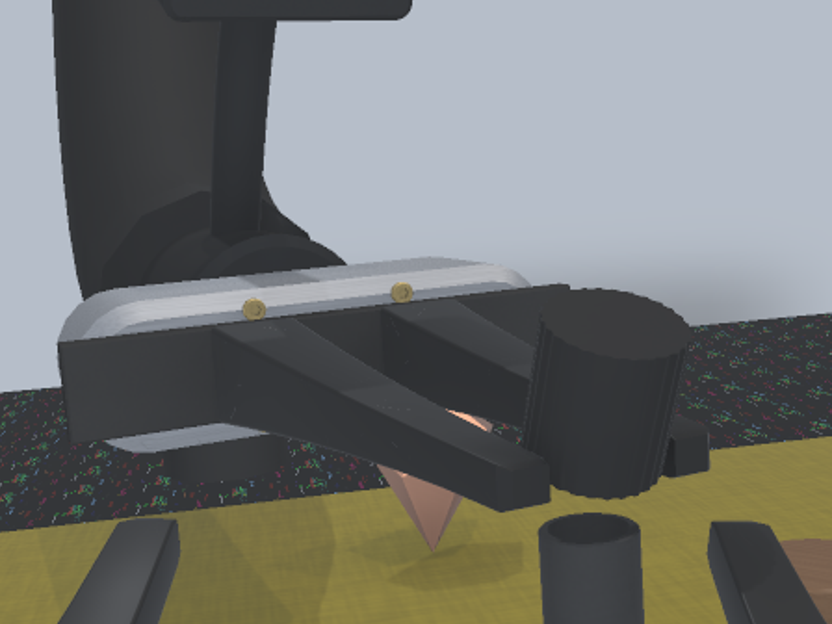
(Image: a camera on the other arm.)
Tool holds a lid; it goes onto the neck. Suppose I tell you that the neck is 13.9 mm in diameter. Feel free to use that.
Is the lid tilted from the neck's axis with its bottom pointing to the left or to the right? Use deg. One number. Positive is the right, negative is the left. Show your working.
Bottom at (590, 456)
20 mm back along its center line: (614, 326)
If it were straight, that would be at (583, 310)
The difference has a component of 30.0 px to the right
At about 7.75 px/mm, that's 30.0 / 7.75 = 3.9 mm
Its top leans asin(3.9 / 20) = 11° that way, so its bottom points to the left
=> -11
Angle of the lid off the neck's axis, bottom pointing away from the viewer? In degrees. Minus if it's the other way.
+19
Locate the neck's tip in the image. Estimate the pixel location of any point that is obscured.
(588, 527)
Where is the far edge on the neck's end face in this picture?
(588, 512)
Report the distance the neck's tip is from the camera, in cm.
16.2 cm
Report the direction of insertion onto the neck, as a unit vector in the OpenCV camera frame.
[0.07, 0.99, 0.14]
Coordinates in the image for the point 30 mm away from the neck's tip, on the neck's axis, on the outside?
(577, 309)
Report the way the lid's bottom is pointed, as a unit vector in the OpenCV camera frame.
[-0.10, 0.88, 0.46]
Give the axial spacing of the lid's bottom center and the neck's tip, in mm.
9.8
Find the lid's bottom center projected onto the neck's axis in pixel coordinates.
(585, 457)
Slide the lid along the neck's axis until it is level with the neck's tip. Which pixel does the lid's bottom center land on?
(594, 526)
